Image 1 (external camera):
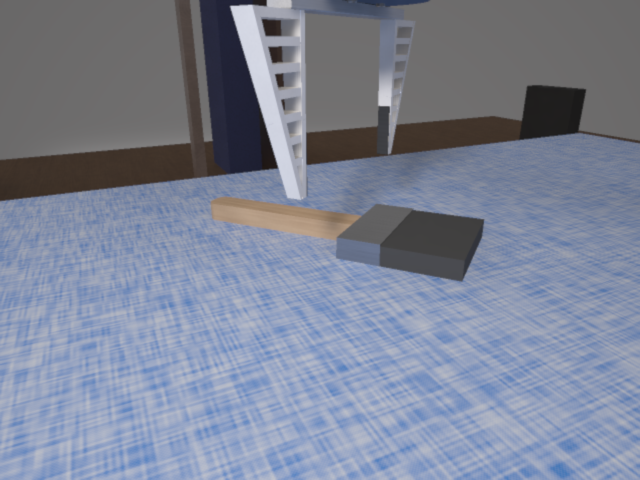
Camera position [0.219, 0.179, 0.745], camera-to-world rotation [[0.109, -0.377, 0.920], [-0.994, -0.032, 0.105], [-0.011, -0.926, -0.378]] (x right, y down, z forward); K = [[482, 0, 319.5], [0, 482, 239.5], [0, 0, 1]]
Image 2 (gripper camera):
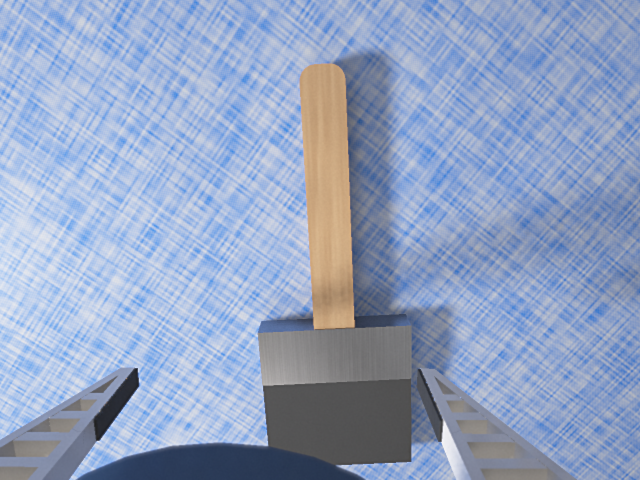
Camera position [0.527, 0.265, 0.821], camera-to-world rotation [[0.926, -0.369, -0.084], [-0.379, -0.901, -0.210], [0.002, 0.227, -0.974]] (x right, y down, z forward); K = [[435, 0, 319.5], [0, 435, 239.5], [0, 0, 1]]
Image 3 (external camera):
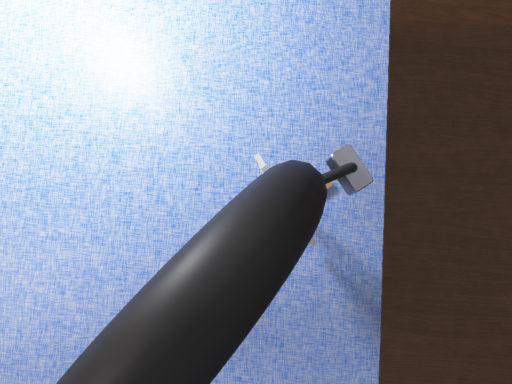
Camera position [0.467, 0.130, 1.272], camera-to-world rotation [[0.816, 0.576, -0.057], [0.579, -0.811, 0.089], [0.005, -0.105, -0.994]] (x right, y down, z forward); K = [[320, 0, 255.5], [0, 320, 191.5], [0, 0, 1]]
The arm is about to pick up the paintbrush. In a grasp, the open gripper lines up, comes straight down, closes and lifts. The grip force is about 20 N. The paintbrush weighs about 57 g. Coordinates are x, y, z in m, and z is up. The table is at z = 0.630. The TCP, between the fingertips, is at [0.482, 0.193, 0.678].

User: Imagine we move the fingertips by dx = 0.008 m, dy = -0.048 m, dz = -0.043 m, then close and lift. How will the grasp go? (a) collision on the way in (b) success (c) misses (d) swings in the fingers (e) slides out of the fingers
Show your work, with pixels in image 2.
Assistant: Open fingertips: [235, 406] and [446, 407]
Their height above the table: 0.005 m
Way in: clear.
The fingers overlap it by 0.007 m from their tips.
Width at the pads: 0.067 m
Once gripped, the pads press on it head-on.
Weight: about 57 g
Center of mass: [334, 333], 0.038 m horizontally from the middle of where it's gripped
The pads can hold that.
Answer: b
